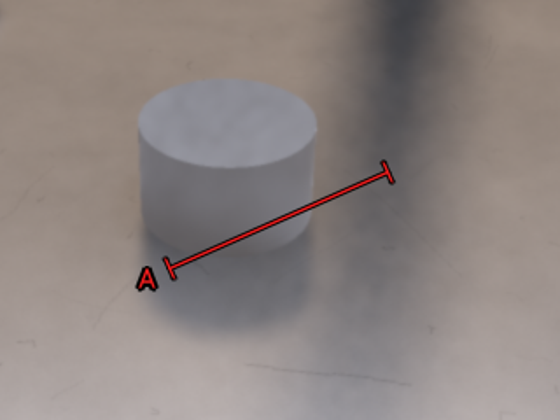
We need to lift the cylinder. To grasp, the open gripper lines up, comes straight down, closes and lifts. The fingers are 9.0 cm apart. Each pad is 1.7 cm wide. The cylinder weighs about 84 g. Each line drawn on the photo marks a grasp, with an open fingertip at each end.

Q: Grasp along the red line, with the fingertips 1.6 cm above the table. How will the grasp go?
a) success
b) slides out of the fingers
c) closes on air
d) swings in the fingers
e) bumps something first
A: b
